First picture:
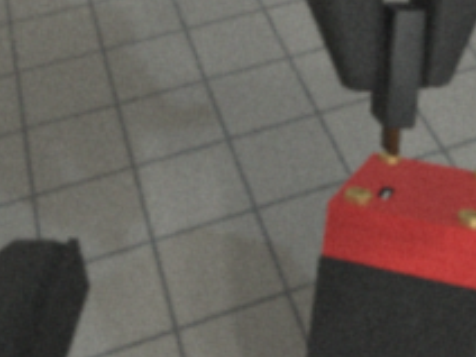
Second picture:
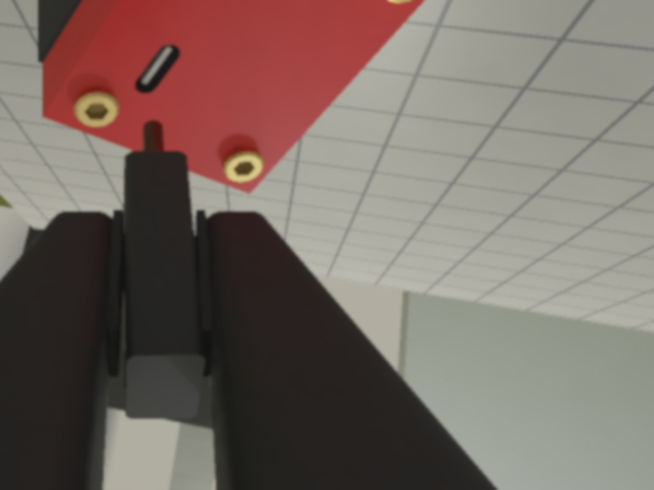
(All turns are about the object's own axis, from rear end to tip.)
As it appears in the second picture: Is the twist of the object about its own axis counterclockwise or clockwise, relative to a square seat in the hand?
Clockwise
